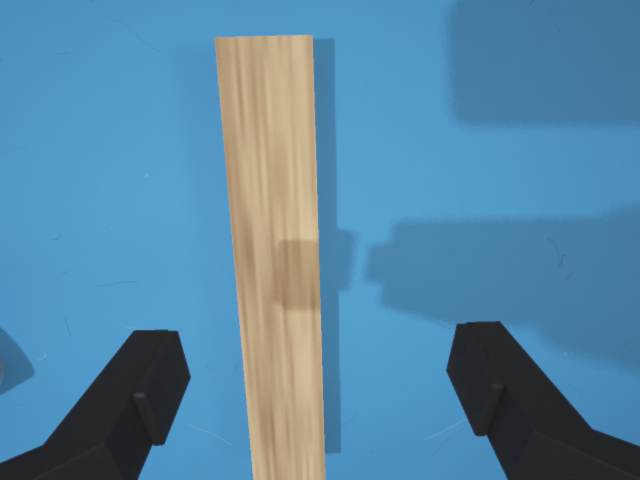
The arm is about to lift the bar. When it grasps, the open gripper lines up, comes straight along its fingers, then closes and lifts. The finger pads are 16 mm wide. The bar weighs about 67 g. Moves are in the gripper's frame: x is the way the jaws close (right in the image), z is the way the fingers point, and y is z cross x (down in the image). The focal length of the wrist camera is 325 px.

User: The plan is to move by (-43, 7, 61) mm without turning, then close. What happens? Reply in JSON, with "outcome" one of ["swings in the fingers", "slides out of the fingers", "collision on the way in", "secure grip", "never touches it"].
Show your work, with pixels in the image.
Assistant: Open fingertips: (136, 256) and (292, 252)
Their height above the table: 11 mm
Way in: a finger hits the bar at (298, 278).
Answer: {"outcome": "collision on the way in"}

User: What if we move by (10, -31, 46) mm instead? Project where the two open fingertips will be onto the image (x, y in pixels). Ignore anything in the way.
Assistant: (245, 177) and (445, 173)
